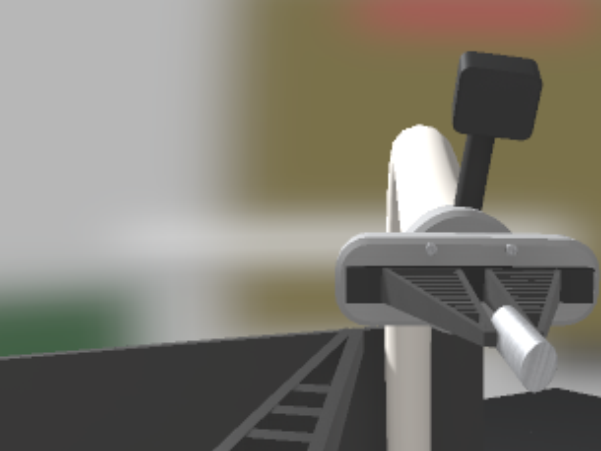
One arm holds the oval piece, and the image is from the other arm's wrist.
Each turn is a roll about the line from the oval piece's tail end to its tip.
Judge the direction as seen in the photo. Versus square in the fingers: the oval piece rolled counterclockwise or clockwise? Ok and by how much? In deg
14 degrees clockwise
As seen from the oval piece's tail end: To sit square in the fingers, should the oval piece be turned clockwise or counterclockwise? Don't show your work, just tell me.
clockwise
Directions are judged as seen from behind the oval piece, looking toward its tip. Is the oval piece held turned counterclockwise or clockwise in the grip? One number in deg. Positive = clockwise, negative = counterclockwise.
-14
